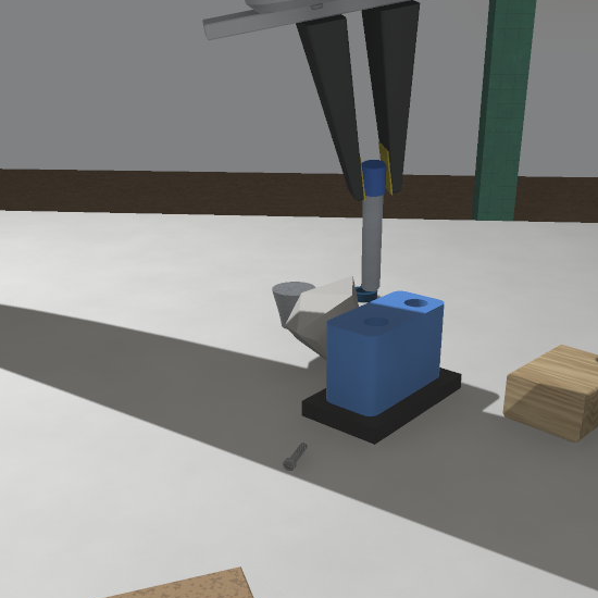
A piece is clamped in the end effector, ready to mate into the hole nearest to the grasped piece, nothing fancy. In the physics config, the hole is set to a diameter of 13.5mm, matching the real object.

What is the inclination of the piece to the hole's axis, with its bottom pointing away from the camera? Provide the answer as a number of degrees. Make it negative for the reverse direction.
12
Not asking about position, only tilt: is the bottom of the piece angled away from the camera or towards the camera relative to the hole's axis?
away
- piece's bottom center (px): (370, 287)
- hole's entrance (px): (376, 321)
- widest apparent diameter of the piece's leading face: 17 px
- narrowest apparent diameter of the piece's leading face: 8 px
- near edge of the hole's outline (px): (376, 326)
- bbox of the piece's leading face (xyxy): [362, 283, 379, 291]
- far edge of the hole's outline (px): (376, 317)
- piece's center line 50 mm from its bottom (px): (373, 195)
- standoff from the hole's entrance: 19.0 mm
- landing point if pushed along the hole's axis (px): (369, 322)
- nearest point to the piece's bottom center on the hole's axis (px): (377, 286)
